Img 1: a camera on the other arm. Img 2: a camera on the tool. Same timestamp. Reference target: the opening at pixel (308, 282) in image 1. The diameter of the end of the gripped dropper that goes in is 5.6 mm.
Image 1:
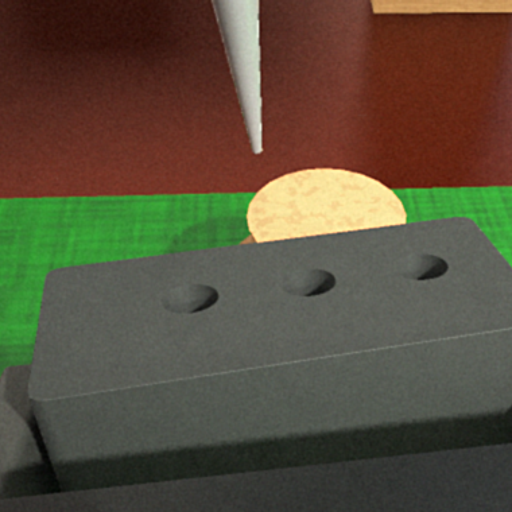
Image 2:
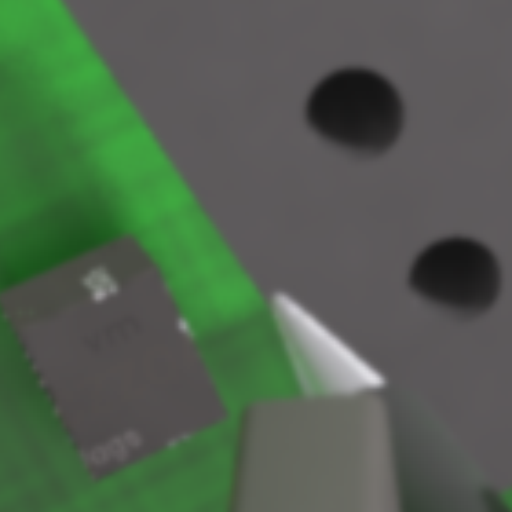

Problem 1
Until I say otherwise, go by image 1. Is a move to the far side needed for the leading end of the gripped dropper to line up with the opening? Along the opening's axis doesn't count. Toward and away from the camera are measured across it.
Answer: No

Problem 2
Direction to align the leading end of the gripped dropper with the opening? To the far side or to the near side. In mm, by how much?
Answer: 9.1 mm to the near side

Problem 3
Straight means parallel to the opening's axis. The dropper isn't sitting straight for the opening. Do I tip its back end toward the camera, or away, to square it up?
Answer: Away

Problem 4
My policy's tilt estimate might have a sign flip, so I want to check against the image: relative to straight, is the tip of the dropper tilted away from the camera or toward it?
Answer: The tip is tilted away from the camera.

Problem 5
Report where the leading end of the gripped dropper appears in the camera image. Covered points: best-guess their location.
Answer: (257, 150)

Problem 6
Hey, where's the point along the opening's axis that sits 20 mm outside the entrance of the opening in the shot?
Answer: (296, 119)

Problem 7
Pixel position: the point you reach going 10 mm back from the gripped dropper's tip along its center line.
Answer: (245, 70)

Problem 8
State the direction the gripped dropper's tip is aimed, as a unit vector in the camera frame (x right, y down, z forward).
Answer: [0.04, 0.66, 0.75]

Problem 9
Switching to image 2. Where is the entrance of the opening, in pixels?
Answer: (354, 116)

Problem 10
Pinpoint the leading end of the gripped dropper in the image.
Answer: (278, 302)

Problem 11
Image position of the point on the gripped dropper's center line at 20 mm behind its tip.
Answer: (364, 424)

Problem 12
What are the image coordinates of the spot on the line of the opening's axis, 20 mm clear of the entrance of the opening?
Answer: (387, 223)

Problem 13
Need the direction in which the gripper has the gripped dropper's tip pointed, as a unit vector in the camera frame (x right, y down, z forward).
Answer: [-0.39, -0.46, 0.79]

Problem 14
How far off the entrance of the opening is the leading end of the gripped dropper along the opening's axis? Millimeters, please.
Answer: 13.6 mm

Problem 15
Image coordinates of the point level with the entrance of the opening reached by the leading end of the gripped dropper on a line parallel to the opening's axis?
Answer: (264, 225)

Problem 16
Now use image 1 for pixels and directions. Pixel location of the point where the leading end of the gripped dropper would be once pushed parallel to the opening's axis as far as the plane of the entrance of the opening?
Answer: (267, 251)

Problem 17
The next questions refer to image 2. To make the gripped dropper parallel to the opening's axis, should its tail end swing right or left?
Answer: Left
